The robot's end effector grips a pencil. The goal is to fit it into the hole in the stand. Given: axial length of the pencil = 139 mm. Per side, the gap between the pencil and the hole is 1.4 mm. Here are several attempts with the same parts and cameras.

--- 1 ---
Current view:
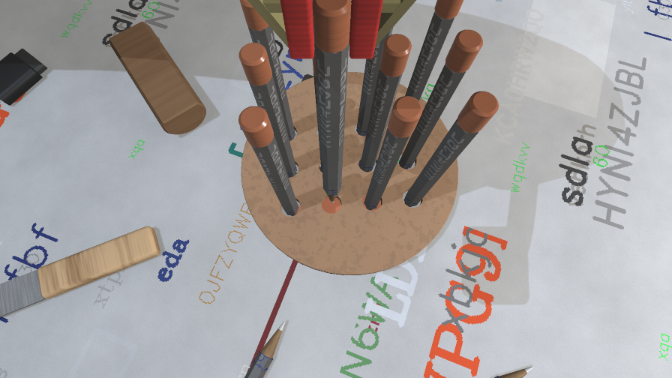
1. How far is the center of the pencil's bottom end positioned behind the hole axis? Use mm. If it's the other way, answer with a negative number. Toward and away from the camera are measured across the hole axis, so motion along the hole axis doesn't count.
-1.8
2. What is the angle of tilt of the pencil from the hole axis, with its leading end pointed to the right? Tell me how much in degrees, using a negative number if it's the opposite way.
0
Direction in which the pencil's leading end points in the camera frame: [0.00, 0.40, 0.92]

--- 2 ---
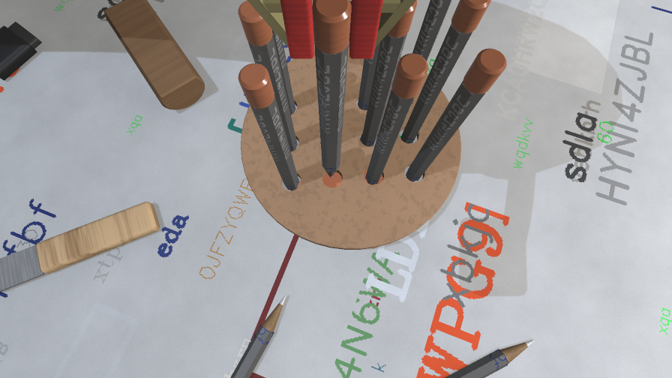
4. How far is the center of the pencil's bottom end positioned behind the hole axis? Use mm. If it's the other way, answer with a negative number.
0.2
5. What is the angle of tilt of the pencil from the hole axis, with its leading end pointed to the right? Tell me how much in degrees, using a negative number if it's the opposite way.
0
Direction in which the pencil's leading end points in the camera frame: [0.00, 0.28, 0.96]
